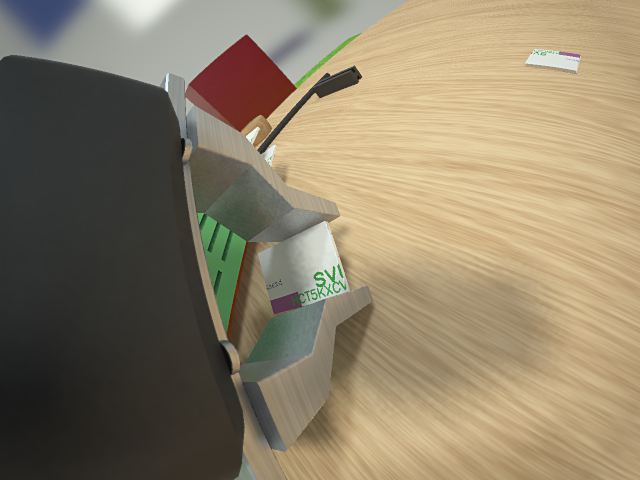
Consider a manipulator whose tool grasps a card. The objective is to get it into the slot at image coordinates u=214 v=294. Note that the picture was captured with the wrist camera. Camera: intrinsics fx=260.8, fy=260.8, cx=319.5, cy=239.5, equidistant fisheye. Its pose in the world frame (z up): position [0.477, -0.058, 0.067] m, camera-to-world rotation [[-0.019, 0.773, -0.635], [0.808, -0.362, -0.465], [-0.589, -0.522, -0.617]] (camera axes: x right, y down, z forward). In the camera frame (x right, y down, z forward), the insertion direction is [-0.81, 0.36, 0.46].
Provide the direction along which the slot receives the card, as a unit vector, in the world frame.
[0.00, -1.00, 0.00]

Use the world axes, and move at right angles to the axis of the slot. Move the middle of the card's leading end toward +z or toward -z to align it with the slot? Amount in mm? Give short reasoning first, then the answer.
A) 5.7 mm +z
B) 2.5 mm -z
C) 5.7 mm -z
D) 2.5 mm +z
Move toward the bottom of the picture ≈ -3.7 mm, along [0.74, 0.00, -0.67]
Move further from the camera ≈ -4.3 mm, along [-0.67, 0.00, -0.74]
z: -3.7 × -0.67 + -4.3 × -0.74 = 5.7 mm
=> A

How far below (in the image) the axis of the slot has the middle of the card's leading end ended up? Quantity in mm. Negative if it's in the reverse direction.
+3.7

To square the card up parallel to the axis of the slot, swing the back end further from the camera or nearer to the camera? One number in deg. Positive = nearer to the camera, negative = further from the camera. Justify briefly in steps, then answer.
If it were straight, the card would be seen about 48° from end-on
It's seen about 48° from end-on
Its back end leans 48 - 48 = 0°
=> 0

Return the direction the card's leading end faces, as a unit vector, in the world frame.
[0.00, -1.00, 0.00]

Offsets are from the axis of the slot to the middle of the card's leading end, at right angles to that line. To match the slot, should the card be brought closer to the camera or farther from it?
Closer

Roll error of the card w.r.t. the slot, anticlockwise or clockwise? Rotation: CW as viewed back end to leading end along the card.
Anticlockwise

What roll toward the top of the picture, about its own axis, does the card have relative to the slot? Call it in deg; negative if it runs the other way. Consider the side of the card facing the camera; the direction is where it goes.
-31

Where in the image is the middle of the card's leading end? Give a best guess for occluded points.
(266, 283)

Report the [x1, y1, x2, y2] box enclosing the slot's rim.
[206, 270, 222, 320]

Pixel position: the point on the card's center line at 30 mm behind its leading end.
(332, 257)

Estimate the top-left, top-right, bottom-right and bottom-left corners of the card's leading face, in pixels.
(257, 253), (261, 253), (277, 313), (273, 314)

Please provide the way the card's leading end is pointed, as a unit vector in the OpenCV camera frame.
[-0.81, 0.36, 0.46]

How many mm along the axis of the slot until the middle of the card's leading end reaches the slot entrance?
28.3 mm

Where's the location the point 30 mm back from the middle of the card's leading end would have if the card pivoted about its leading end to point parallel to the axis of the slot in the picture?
(332, 257)

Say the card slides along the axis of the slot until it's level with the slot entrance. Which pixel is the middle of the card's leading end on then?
(224, 299)

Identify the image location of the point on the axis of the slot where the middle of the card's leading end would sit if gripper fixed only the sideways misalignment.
(255, 277)
